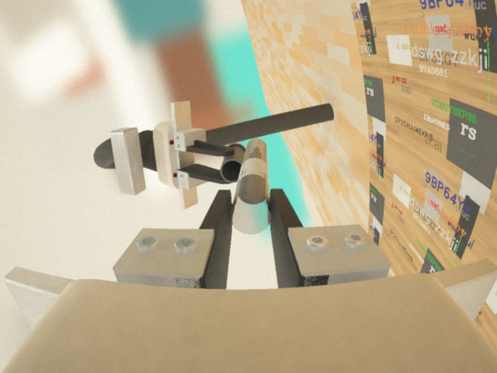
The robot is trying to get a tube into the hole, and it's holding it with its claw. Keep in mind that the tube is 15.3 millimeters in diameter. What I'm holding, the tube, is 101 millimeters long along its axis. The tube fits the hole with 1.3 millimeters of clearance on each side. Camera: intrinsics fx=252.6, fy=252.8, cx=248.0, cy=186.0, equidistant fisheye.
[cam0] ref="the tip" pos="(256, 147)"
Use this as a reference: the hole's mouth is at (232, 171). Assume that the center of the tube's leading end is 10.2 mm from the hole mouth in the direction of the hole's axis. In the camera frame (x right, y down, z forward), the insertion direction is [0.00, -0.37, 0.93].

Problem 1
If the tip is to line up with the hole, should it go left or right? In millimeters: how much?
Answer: left, 17.4 mm

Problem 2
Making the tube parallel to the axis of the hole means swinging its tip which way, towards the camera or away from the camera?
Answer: away

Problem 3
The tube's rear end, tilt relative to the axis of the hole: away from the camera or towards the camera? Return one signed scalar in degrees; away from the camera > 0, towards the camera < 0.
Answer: 2

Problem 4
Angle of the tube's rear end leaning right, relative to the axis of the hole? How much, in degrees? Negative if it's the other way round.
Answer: -3

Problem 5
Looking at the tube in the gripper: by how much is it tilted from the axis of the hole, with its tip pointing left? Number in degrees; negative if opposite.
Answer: -3

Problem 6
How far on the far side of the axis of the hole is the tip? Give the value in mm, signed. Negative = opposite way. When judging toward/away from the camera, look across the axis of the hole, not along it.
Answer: -22.6

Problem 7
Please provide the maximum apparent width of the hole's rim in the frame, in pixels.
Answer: 22 px

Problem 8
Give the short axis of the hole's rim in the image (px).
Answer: 21 px

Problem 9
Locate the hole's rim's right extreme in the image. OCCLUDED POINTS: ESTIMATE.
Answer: (243, 171)

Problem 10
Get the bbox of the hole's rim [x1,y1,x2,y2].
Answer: [221, 160, 243, 181]

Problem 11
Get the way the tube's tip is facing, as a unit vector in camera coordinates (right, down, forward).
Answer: [0.05, -0.40, 0.92]

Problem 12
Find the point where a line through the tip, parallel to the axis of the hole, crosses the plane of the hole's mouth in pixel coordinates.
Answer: (256, 145)
